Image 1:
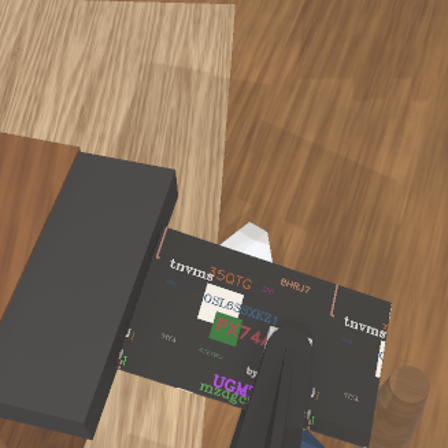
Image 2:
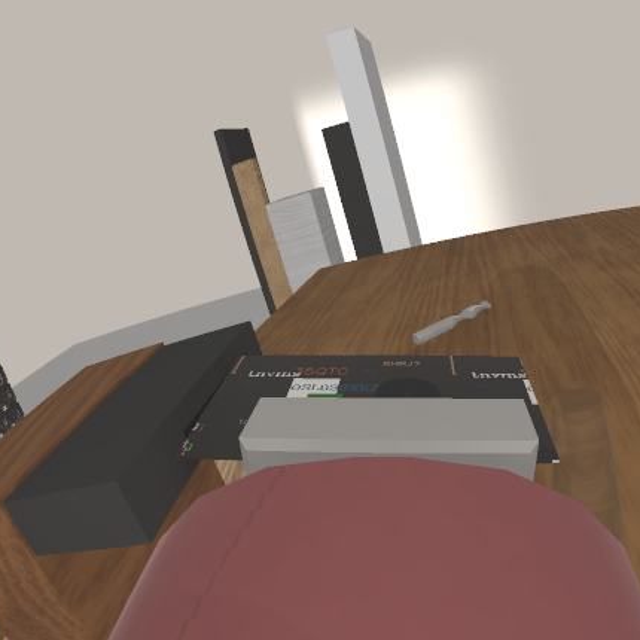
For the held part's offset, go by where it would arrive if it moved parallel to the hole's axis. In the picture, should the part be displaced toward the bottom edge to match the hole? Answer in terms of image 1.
No
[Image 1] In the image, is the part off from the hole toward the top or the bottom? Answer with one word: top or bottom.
bottom
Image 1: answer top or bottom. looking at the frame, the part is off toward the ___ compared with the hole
bottom
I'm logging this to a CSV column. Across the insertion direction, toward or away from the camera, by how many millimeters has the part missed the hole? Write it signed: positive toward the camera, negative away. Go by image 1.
4.8
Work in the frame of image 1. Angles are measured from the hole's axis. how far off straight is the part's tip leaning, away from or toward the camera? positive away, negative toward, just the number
-13°
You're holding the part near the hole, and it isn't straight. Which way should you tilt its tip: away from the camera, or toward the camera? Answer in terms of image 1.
away
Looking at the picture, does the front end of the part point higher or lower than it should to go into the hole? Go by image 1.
higher
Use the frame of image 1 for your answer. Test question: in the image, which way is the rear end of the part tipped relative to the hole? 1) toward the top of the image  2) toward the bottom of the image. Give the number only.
2
